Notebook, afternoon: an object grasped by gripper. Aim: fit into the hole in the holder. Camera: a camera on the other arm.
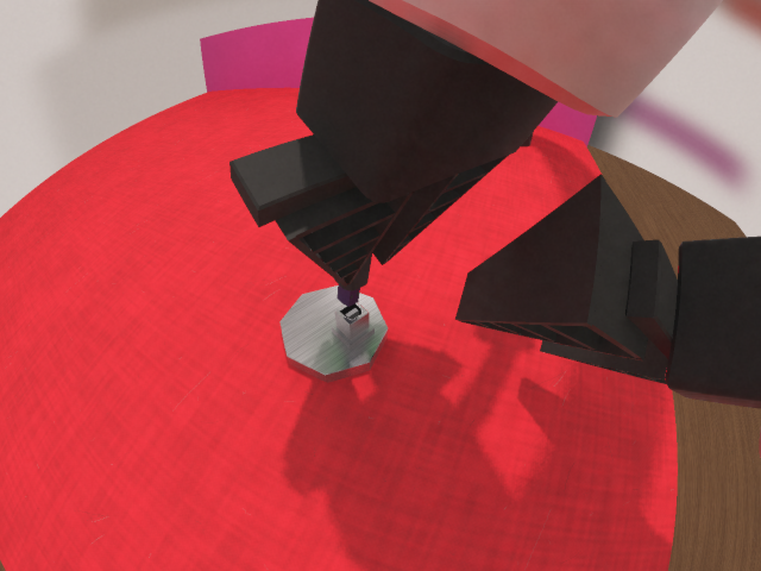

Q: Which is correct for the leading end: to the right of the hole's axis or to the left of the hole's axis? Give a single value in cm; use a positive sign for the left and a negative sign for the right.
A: 0.12

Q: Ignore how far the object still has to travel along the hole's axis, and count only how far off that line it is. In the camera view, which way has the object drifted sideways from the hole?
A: To the left

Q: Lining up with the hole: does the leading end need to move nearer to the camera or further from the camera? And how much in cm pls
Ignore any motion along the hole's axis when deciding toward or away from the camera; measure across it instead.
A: nearer, 0.10 cm

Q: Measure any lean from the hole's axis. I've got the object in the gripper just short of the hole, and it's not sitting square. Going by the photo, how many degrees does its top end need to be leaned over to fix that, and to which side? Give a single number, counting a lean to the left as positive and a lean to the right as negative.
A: 7°

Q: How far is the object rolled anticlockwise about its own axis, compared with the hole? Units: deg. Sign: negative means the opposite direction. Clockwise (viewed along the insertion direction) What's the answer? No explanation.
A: -2

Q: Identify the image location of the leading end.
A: [348, 299]

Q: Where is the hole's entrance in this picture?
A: [351, 311]

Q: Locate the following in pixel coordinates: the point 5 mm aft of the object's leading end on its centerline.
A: [349, 292]

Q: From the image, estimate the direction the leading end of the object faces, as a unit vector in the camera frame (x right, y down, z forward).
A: [-0.15, 0.77, 0.62]

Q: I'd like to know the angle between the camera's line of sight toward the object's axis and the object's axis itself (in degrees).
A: 46 deg

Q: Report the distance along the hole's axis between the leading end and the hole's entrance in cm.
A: 0.74 cm

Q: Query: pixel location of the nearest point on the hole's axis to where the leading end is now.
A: [351, 301]

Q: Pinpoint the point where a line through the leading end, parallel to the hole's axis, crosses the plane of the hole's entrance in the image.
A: [349, 310]
